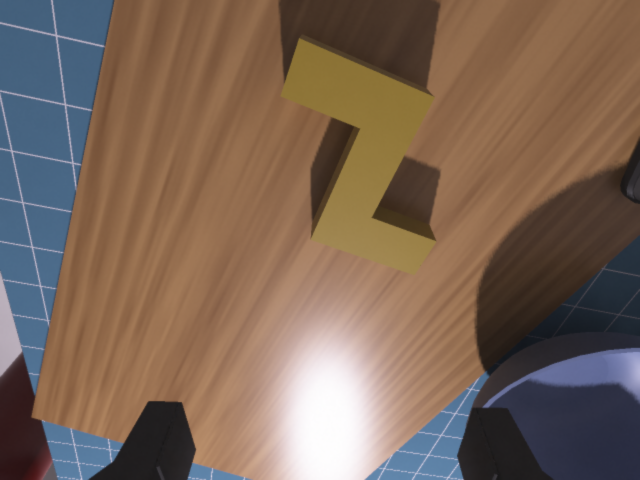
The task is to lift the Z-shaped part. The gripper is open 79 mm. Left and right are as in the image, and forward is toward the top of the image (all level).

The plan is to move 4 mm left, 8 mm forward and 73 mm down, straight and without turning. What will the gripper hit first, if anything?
Nothing

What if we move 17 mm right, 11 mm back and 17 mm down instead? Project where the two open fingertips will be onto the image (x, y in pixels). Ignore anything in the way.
(259, 400) and (493, 405)

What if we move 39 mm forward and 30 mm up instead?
(98, 454) and (558, 465)
